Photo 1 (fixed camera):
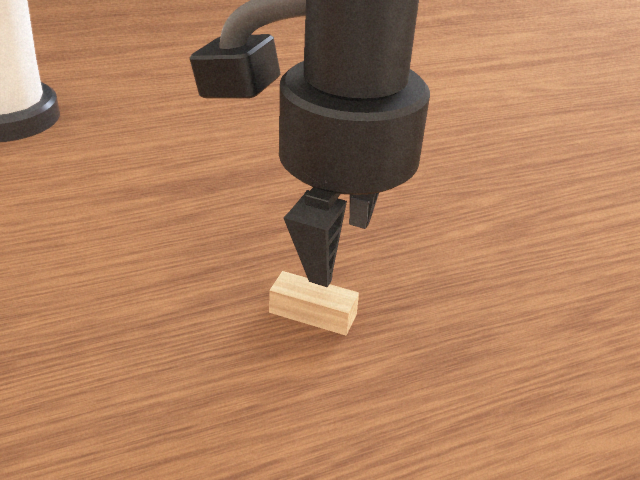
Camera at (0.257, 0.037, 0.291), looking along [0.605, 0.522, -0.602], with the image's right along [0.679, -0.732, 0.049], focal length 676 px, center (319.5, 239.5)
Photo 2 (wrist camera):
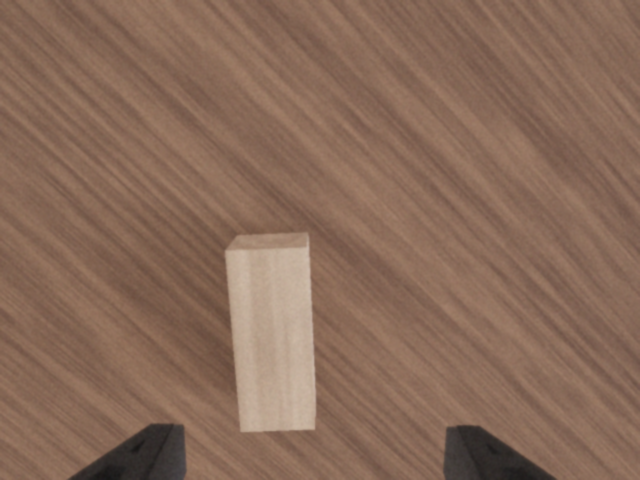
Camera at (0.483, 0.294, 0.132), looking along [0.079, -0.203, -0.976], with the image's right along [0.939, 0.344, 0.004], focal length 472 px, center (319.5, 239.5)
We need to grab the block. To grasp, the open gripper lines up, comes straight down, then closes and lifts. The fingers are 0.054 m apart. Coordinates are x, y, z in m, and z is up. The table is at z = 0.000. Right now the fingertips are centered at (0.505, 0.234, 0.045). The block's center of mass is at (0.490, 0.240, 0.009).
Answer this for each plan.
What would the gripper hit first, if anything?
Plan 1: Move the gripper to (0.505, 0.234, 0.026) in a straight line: Nothing
